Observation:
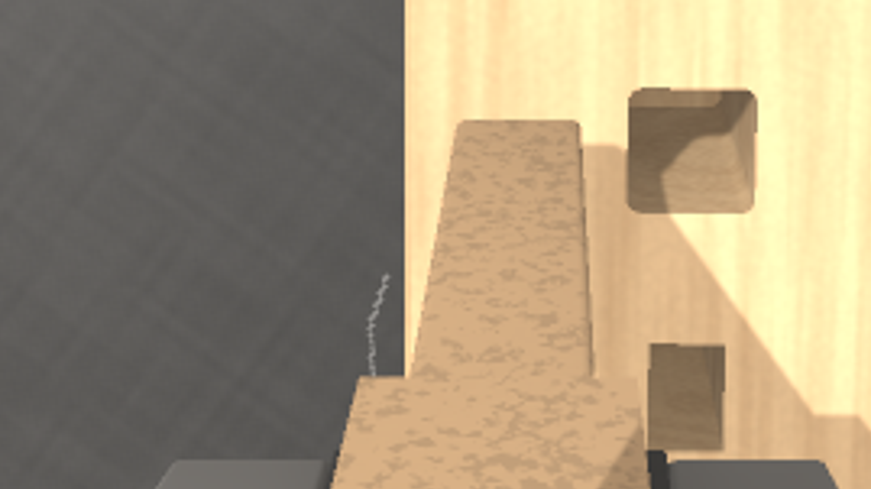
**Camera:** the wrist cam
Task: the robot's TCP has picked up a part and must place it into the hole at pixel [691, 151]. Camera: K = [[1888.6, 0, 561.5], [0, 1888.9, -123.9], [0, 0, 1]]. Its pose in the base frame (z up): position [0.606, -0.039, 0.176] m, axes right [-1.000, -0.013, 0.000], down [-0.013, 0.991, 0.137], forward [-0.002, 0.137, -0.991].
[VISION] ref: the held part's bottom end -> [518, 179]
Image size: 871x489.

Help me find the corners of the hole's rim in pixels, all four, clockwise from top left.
[628, 87], [758, 89], [754, 214], [626, 212]
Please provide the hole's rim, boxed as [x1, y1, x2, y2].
[626, 87, 758, 214]
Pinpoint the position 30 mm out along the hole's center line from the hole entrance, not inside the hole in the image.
[725, 291]
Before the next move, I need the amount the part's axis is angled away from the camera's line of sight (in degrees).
17°
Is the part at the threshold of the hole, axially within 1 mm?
No
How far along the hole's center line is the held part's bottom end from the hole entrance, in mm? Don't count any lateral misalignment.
10.4 mm
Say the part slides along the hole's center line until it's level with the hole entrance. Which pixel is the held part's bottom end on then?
[521, 139]
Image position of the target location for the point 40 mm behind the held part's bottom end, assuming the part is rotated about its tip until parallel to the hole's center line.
[500, 418]
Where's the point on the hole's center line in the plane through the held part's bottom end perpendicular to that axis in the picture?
[701, 192]
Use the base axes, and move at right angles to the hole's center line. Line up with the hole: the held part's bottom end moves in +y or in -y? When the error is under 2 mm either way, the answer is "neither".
neither
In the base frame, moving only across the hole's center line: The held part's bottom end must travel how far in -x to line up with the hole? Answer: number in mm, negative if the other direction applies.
12.9
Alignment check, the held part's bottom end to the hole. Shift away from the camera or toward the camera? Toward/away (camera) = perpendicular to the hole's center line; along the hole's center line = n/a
Away
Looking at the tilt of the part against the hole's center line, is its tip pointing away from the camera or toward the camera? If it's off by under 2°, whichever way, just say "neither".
neither
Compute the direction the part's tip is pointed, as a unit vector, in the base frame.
[0.01, 0.00, -1.00]
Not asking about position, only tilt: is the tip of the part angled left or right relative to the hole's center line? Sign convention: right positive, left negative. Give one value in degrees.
0
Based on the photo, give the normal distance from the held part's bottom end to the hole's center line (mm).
13.0 mm
